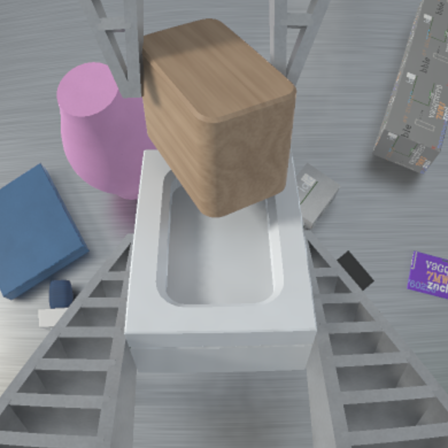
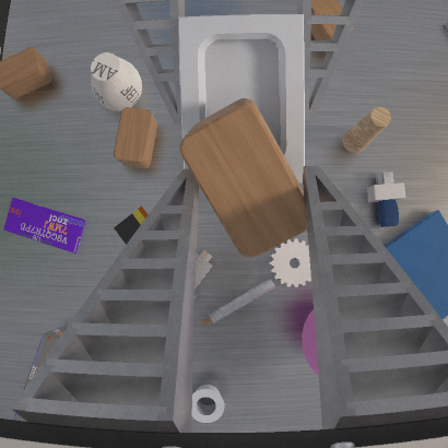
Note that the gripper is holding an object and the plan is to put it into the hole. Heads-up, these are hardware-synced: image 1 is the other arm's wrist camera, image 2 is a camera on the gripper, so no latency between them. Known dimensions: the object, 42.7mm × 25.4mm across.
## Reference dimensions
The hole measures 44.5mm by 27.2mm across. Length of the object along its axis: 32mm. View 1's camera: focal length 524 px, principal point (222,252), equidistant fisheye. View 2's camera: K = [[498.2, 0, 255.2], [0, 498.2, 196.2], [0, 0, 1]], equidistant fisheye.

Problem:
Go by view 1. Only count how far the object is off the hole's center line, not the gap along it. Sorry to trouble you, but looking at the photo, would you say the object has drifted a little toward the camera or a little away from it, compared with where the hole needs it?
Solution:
away

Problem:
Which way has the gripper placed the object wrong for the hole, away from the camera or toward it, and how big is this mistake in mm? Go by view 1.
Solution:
Away from the camera, 22 mm.

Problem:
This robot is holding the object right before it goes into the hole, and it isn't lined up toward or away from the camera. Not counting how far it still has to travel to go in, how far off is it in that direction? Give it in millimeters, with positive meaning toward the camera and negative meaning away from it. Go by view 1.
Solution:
-22 mm

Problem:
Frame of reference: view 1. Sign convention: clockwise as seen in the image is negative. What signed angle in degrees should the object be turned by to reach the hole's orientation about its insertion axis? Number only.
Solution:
-28

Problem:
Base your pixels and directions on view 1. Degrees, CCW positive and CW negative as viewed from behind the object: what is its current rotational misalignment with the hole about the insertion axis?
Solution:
28°

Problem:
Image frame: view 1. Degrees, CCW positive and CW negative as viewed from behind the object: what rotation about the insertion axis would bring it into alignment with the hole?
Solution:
-28°

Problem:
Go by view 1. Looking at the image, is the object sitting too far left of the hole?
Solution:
Yes

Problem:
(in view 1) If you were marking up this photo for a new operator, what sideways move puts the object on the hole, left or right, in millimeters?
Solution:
Right, 1 mm

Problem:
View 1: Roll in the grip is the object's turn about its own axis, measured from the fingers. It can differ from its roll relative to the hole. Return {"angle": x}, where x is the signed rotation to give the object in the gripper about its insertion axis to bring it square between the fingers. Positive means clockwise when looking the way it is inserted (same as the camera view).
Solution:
{"angle": 28}

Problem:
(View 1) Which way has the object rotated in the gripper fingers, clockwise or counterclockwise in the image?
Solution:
Counterclockwise
